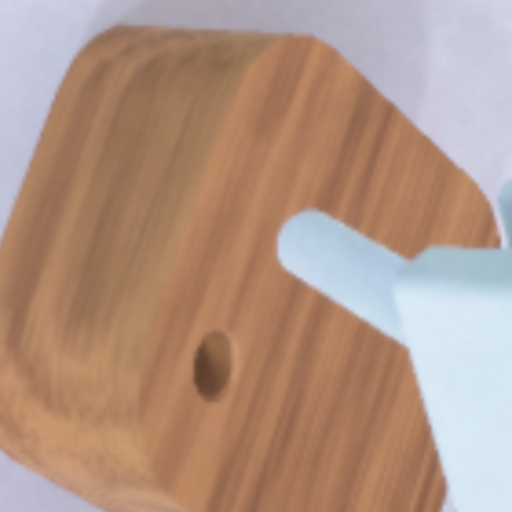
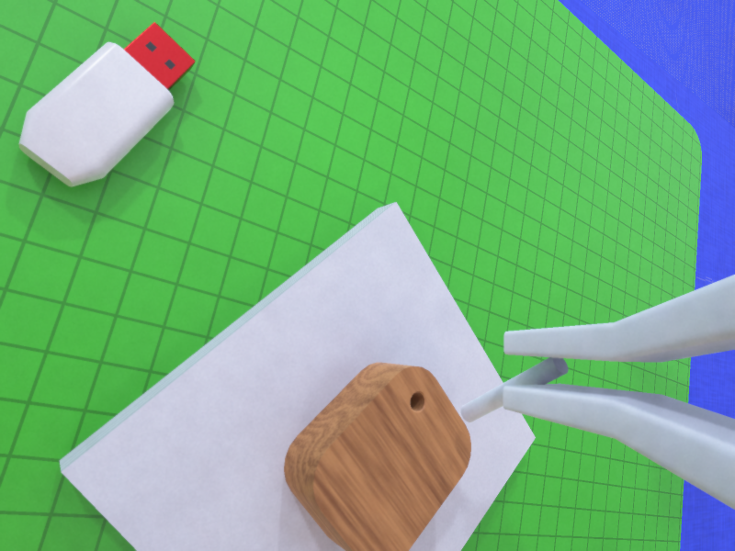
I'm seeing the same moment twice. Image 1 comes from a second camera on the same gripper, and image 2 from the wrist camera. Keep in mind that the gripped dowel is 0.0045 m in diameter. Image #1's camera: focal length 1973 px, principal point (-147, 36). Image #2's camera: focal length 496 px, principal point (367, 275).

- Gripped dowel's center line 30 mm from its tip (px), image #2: (559, 364)
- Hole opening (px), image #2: (418, 401)
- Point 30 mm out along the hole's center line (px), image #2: (510, 421)
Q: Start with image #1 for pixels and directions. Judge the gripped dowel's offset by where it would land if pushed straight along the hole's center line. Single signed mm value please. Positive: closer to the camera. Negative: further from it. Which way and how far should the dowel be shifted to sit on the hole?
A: -3
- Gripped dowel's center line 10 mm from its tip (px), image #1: (386, 290)
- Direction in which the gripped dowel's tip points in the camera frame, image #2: [-0.52, 0.54, 0.66]
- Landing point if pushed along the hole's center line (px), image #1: (210, 228)
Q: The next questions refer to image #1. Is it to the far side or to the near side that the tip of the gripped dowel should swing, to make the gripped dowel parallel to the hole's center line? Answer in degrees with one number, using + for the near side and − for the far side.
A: +24.9
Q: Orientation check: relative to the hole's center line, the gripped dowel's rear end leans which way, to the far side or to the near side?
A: Near side
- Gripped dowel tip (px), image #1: (307, 242)
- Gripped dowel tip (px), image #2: (467, 413)
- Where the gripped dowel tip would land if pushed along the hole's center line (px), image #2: (446, 409)
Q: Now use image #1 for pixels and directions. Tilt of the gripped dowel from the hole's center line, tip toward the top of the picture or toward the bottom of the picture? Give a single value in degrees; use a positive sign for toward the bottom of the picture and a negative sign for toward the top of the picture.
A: -13.6
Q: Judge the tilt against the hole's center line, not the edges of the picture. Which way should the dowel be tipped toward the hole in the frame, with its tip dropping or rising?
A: dropping
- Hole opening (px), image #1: (216, 364)
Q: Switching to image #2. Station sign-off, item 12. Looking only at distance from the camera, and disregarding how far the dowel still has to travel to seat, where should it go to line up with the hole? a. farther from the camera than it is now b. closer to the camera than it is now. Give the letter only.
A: b
